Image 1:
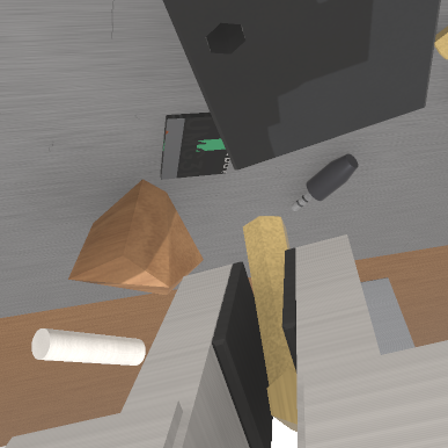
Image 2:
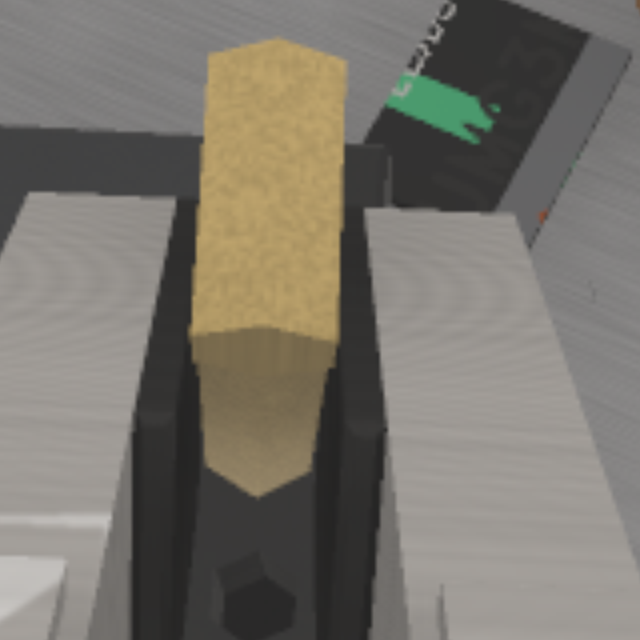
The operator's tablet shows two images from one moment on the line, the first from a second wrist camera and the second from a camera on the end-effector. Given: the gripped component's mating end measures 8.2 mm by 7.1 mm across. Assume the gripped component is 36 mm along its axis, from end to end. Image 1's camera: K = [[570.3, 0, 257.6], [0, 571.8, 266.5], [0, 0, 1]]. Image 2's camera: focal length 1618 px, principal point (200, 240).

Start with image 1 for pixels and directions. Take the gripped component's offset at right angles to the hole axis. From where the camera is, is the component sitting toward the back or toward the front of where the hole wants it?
back
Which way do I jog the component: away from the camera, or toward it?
toward
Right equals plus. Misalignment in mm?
-3.7 mm
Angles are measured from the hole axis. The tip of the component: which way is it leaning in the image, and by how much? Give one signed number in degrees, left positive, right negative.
-5°
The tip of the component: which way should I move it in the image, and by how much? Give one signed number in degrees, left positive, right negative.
5°
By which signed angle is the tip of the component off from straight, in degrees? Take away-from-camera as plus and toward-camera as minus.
+3°
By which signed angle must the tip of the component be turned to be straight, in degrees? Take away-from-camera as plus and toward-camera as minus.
-3°
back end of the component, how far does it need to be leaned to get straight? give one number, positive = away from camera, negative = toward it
+3°
